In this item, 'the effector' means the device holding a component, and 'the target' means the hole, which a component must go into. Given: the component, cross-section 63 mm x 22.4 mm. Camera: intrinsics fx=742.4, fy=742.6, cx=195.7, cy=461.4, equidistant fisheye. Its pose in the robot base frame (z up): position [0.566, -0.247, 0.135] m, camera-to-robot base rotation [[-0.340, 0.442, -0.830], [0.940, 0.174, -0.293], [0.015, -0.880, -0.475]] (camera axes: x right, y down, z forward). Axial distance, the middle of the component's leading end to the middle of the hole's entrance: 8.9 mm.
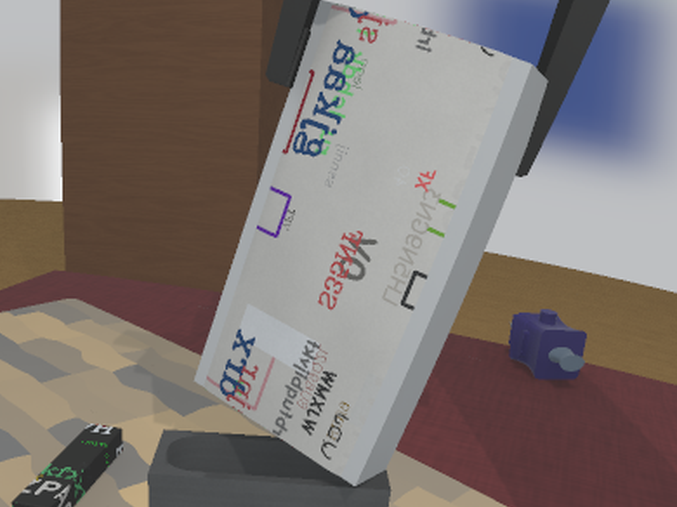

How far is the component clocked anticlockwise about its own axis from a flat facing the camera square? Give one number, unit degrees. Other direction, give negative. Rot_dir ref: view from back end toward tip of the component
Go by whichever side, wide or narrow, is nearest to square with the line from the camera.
-25
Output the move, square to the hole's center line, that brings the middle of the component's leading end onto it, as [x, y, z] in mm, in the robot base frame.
[7.3, -2.6, 0.0]
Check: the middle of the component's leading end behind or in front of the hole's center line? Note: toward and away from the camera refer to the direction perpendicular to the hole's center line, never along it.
Behind
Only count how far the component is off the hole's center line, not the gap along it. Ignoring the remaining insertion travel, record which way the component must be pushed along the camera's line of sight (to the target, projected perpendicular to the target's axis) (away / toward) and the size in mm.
Toward, 6.6 mm
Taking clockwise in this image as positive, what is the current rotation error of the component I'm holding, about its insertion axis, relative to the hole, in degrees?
+34°
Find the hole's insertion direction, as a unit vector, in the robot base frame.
[0.00, 0.00, -1.00]
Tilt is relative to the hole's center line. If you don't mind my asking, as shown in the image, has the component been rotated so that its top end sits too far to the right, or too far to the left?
Its top end sits 16° too far to the right.
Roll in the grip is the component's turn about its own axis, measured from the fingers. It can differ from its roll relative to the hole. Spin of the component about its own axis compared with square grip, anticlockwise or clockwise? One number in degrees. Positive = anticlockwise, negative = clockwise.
-26
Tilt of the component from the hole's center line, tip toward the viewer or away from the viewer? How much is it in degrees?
0 deg
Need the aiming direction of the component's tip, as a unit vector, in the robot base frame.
[0.06, -0.27, -0.96]
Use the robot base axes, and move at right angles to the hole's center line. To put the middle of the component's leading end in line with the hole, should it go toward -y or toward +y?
-y
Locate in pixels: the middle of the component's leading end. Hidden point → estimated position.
[287, 423]
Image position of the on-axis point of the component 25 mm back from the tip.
[315, 350]
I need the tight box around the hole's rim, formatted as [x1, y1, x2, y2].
[165, 436, 375, 481]
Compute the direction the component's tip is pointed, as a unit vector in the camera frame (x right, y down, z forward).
[-0.28, 0.83, 0.49]
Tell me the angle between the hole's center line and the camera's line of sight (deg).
62 deg
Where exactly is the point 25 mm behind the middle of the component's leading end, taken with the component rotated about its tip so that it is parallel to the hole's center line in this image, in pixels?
[292, 345]
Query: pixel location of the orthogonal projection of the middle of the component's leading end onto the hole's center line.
[272, 431]
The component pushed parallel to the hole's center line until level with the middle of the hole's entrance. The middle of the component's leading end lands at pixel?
[285, 449]
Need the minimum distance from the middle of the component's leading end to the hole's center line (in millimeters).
7.8 mm
